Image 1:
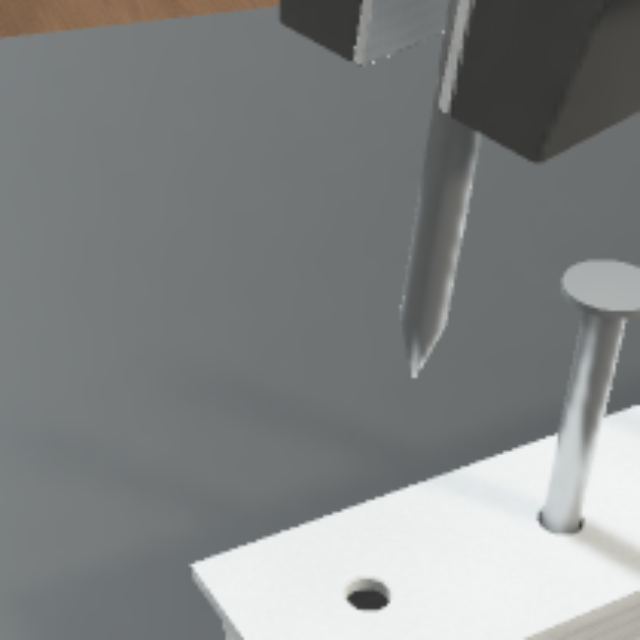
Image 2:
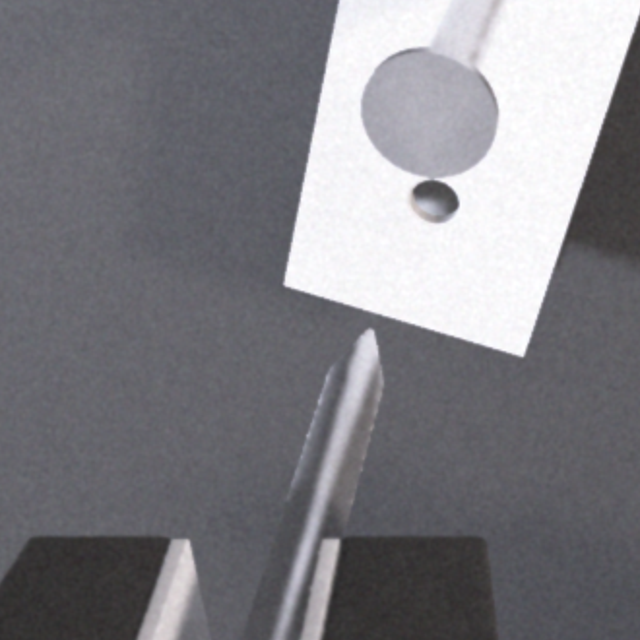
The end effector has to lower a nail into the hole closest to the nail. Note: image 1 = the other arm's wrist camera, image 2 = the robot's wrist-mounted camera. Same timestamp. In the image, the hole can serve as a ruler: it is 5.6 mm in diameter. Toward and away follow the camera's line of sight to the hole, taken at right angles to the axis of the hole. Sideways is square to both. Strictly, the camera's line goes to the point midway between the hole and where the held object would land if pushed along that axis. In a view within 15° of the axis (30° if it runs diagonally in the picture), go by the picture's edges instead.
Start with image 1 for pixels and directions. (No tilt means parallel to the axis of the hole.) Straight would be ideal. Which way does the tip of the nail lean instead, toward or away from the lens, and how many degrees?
Away from the lens, 2°
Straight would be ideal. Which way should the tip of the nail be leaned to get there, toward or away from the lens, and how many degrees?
Toward the lens, 2°
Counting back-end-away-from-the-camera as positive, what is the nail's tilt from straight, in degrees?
-2 degrees
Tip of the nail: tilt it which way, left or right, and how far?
3° to the right
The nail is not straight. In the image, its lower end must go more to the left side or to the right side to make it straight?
right
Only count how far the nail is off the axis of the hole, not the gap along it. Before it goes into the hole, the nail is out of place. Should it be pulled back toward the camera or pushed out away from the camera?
Pulled back
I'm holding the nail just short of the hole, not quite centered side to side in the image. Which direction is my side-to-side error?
Rightward.
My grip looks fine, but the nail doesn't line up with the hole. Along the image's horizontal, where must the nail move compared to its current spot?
To the left of it.
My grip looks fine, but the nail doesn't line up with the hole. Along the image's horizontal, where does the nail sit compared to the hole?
To the right of it.
